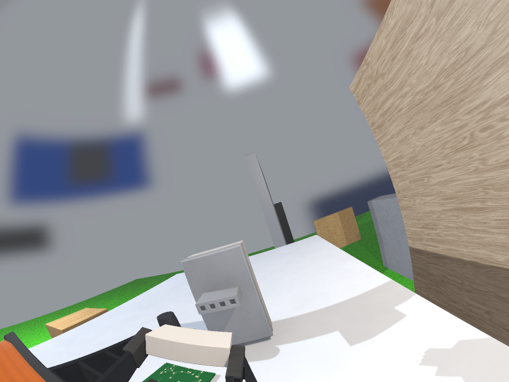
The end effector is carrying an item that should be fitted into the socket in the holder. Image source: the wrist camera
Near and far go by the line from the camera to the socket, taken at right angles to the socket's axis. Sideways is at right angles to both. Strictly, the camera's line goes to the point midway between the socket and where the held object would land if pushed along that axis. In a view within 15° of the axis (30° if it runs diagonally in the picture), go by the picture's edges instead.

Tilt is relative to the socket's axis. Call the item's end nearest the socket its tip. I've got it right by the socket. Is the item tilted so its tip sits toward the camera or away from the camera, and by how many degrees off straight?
Tip away from the camera, 18°
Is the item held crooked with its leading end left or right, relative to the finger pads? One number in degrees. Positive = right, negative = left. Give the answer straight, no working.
-5
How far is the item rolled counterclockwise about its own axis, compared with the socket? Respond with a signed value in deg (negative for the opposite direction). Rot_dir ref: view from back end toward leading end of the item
-20
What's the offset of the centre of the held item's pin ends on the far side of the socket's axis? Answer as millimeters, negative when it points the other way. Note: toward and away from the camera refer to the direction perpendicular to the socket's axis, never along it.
-2.2
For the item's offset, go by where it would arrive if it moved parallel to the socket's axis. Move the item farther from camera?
Yes
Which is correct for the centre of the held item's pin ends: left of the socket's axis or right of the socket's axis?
Left
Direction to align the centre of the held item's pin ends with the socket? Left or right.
Right
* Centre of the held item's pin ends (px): x=202, y=331
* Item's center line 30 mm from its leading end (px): x=189, y=348
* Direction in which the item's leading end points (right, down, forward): [-0.07, 0.44, 0.90]
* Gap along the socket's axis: 43.0 mm
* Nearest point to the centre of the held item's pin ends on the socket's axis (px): x=203, y=335
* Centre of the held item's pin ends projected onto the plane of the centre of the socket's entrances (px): x=216, y=302
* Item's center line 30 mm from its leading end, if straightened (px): x=185, y=365
